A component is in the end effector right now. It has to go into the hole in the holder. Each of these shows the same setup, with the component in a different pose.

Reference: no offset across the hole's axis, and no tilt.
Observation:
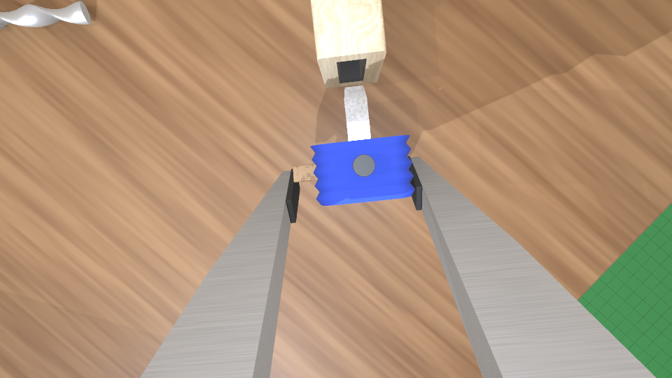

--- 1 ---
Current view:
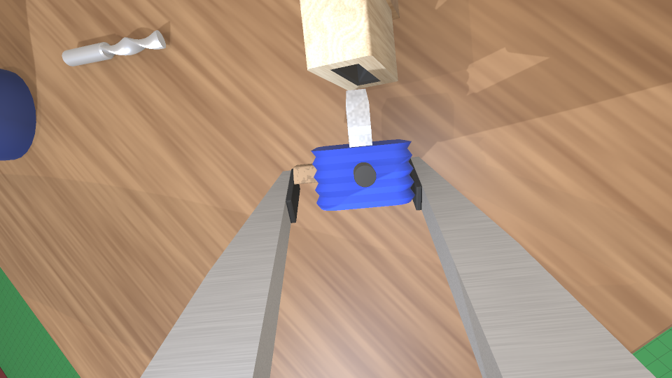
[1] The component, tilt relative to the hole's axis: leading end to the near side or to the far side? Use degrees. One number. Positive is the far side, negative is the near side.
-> -5
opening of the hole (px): [357, 76]
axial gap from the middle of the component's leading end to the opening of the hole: 7 mm

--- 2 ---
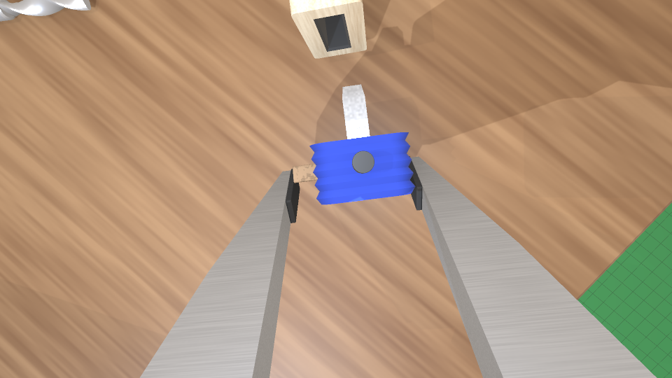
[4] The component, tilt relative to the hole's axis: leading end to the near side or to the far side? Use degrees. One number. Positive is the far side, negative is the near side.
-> 0
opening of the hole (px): [334, 35]
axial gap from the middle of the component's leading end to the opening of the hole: 21 mm

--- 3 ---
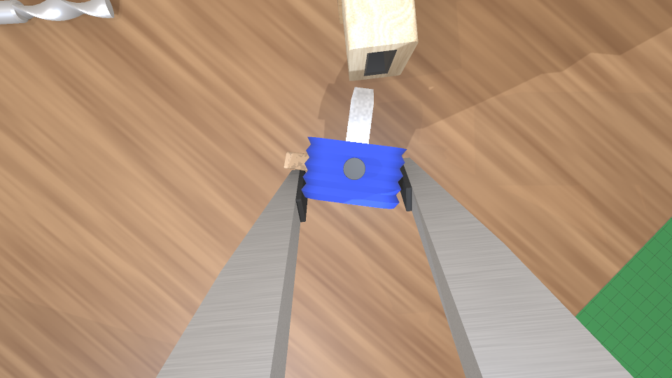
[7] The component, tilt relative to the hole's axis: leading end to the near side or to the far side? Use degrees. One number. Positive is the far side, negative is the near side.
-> 0
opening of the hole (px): [378, 64]
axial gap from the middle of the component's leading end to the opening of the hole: 11 mm

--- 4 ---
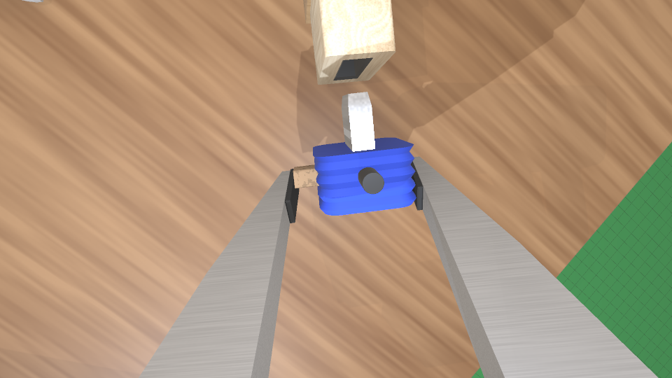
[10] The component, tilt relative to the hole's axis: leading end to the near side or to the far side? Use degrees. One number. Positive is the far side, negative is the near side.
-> -7
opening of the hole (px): [351, 70]
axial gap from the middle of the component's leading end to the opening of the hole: 9 mm

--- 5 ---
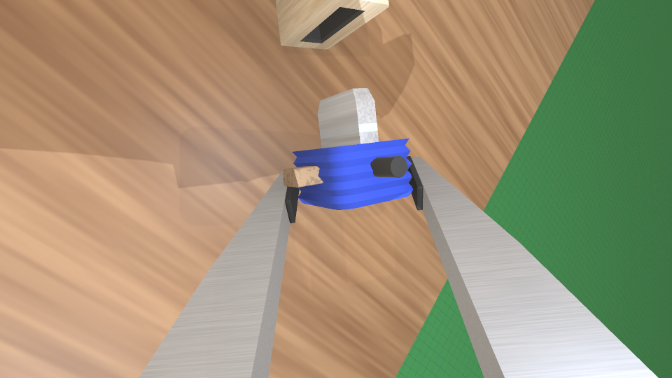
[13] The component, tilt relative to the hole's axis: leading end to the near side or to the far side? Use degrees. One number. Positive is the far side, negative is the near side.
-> -3
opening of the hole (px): [329, 27]
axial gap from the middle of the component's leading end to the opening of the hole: 25 mm
